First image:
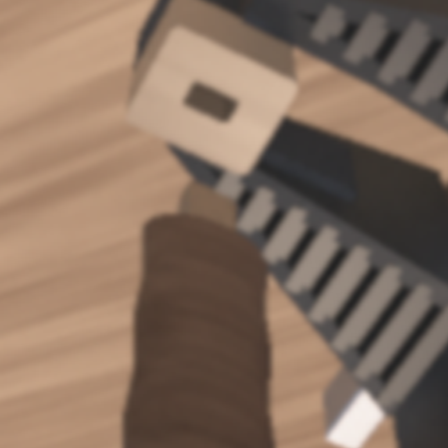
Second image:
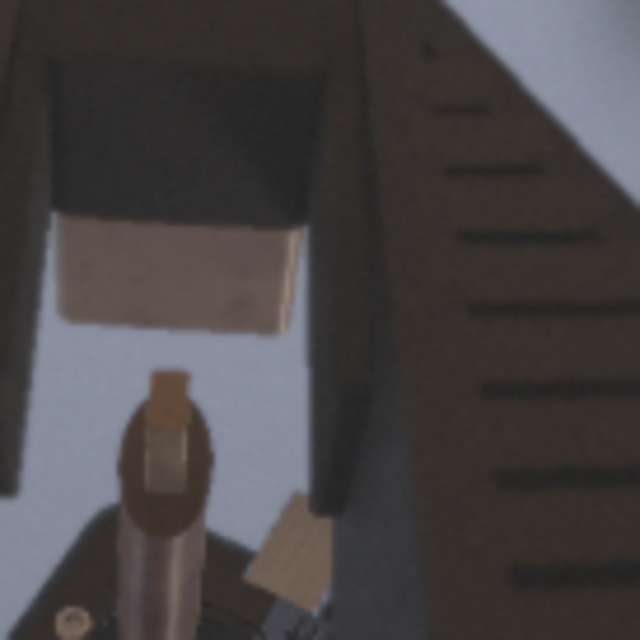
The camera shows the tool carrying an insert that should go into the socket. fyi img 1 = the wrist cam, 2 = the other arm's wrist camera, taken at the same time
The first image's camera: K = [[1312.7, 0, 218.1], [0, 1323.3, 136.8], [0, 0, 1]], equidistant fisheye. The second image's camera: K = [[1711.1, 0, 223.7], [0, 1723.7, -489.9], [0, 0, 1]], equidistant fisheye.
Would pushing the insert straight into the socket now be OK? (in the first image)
Yes. It's lined up and straight, so push it straight in.
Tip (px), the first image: (207, 200)
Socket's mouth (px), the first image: (211, 102)
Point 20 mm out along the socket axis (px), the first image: (208, 190)
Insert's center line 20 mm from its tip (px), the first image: (204, 315)
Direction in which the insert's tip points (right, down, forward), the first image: [0.01, -0.48, 0.88]
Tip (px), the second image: (169, 399)
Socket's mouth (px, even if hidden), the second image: (179, 221)
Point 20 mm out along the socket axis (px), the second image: (170, 385)
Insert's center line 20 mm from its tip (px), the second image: (162, 521)
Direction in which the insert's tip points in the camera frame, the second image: [0.05, -0.87, -0.49]
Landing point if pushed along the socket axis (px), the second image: (178, 219)
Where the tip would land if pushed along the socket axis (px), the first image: (210, 101)
